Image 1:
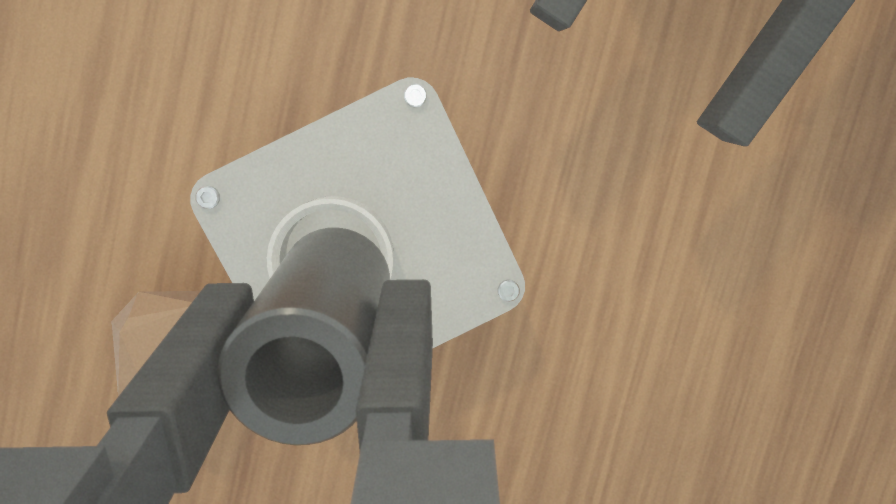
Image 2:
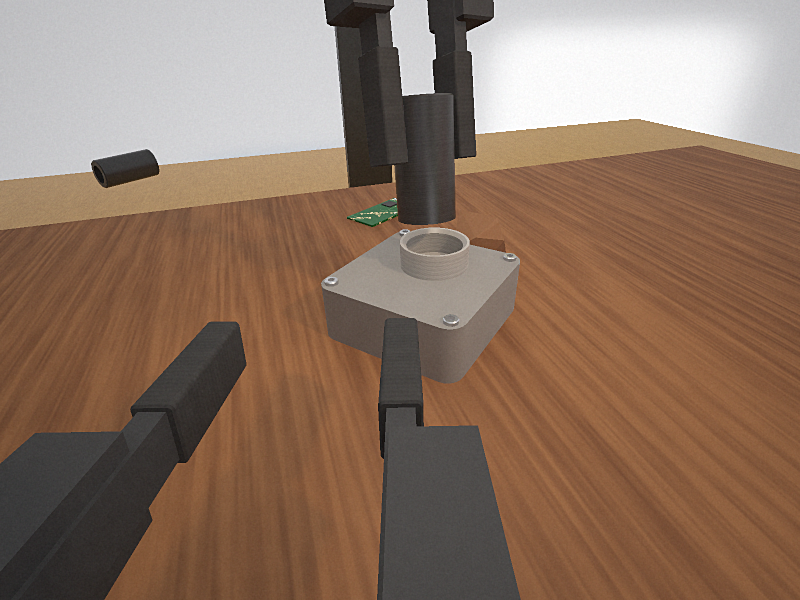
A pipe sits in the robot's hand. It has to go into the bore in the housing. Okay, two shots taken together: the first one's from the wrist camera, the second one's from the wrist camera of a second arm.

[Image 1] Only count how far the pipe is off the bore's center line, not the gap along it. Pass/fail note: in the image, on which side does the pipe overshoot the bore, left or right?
Right

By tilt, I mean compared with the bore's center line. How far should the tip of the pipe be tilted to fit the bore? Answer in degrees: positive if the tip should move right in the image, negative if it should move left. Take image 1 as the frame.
-3°

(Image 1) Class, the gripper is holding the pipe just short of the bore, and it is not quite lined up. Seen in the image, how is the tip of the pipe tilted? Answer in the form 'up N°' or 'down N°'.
up 10°

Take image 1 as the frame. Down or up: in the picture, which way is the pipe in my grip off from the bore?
down

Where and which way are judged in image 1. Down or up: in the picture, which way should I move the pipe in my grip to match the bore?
up
